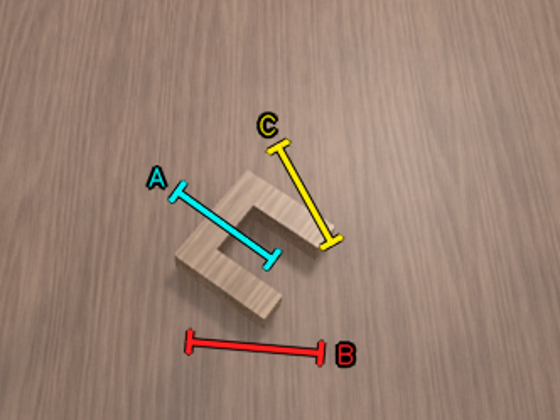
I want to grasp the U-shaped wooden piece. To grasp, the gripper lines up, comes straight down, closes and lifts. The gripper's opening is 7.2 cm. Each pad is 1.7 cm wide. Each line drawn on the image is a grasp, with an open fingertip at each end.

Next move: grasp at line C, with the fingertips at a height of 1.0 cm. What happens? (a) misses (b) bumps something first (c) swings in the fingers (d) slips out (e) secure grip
b
